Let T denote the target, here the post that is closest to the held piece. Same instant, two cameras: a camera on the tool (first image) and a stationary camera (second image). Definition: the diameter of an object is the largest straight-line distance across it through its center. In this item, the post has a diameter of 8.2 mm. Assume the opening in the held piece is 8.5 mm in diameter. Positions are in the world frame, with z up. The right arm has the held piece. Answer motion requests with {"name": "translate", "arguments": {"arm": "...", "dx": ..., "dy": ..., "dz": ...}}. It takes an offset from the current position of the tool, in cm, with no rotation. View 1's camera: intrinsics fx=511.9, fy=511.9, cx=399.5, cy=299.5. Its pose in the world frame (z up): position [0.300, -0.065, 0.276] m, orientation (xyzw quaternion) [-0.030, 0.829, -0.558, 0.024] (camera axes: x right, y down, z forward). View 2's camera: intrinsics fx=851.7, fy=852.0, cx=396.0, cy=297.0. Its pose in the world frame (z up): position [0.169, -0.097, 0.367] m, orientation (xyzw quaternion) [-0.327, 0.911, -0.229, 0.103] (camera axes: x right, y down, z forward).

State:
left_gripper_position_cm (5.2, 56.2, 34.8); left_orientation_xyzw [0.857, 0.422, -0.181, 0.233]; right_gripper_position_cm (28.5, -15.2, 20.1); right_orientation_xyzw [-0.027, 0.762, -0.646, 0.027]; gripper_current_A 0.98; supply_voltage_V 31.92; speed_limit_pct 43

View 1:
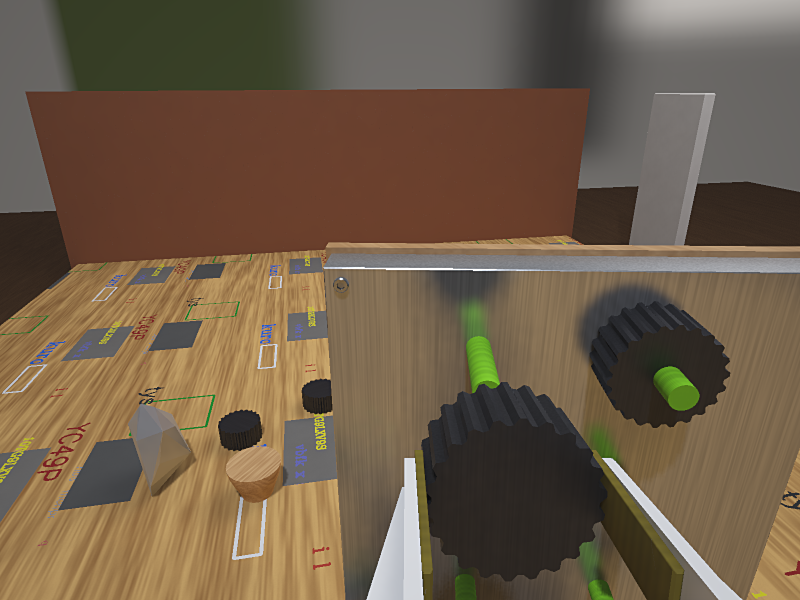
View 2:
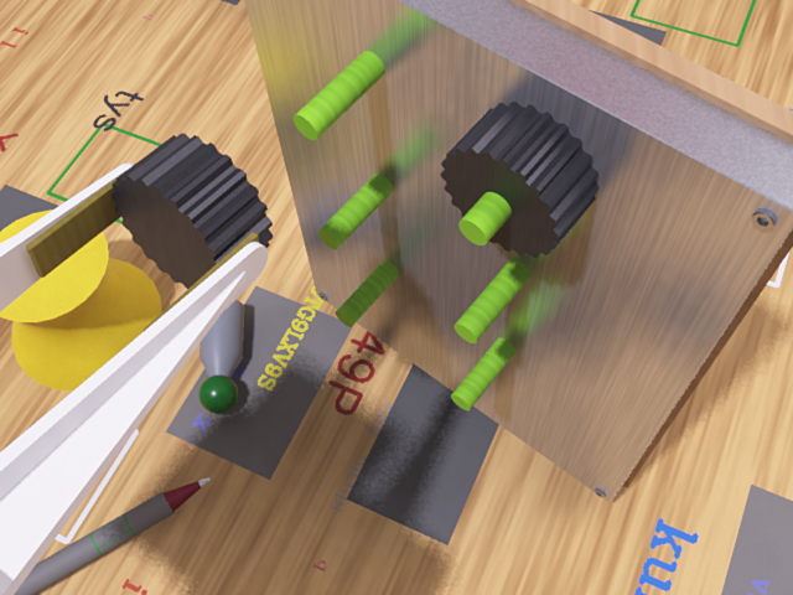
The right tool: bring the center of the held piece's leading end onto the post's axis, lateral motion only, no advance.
{"name": "translate", "arguments": {"arm": "right", "dx": -0.1, "dy": 0.0, "dz": -0.3}}
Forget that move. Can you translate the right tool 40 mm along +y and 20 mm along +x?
{"name": "translate", "arguments": {"arm": "right", "dx": 2.0, "dy": 4.0, "dz": 0.0}}
